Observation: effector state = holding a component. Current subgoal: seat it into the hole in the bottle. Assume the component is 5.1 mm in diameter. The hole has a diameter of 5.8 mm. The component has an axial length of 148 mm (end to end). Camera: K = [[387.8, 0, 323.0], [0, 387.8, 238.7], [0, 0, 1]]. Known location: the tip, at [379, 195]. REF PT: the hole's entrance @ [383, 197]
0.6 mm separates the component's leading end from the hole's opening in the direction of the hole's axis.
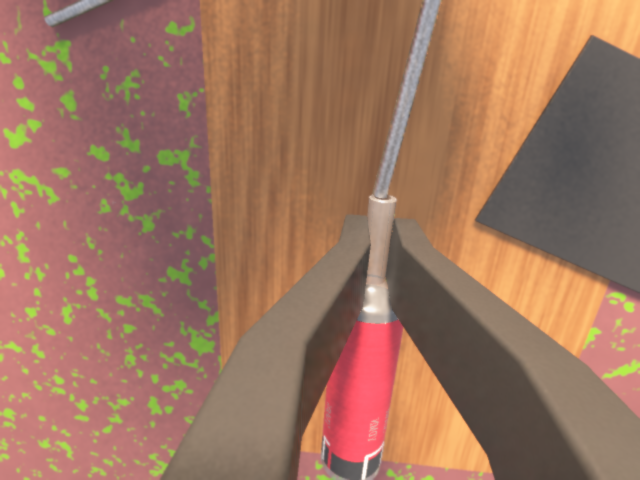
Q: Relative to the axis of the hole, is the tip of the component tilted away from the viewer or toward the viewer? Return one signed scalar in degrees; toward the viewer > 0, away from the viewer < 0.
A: -4.9
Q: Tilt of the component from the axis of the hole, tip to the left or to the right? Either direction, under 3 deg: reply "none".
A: left
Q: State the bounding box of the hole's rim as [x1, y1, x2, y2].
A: [374, 195, 391, 200]
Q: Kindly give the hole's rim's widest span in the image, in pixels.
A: 17
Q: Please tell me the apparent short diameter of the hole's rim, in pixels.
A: 5
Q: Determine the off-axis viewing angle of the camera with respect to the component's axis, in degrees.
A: 69.6
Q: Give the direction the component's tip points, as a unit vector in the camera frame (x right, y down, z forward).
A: [-0.18, 0.86, 0.48]
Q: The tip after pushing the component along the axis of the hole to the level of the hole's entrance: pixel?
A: [379, 196]
